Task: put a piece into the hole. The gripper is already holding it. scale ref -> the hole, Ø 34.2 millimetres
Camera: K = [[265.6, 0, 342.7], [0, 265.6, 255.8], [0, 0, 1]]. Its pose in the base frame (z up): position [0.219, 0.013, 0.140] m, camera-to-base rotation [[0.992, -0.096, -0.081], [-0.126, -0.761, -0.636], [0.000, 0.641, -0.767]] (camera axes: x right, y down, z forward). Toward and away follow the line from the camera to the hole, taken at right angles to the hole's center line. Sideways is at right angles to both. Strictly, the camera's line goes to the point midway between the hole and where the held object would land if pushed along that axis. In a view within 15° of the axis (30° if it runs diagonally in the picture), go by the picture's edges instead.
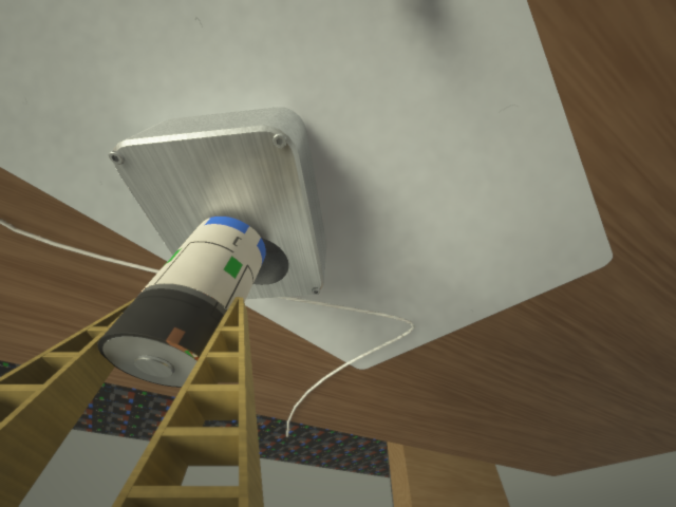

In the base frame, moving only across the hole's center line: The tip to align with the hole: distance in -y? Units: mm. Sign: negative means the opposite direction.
14.7
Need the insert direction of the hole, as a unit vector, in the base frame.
[0.00, 0.00, -1.00]
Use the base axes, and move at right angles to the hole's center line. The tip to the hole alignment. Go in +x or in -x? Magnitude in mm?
+x, 6.4 mm
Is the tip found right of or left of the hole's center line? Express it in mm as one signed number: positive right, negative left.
-14.0
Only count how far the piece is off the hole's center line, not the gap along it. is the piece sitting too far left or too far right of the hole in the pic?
too far left
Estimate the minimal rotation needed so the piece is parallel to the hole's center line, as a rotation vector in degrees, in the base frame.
[0, 4, 0]
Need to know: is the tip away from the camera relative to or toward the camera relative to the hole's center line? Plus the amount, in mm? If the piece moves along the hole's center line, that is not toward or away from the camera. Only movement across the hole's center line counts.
Toward, 7.7 mm
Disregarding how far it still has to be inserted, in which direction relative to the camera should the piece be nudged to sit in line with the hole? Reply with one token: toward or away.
away
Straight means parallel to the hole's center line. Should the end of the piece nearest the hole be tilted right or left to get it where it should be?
left
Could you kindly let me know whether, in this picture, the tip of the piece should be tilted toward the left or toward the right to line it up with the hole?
The tip should be tilted toward the left.
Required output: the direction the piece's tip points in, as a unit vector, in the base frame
[0.07, -0.01, -1.00]
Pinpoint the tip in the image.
(232, 245)
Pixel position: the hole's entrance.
(256, 262)
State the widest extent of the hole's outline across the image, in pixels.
67 px
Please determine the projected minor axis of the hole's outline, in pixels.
47 px
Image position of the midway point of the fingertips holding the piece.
(193, 304)
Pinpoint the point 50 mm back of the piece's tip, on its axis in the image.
(175, 333)
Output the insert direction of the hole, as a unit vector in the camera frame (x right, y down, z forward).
[0.00, -0.64, 0.77]
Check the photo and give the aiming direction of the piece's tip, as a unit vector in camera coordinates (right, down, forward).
[0.07, -0.64, 0.77]
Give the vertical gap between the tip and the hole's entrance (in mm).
2.9 mm
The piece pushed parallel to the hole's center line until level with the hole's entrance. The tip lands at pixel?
(234, 241)
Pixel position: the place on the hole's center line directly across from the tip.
(254, 266)
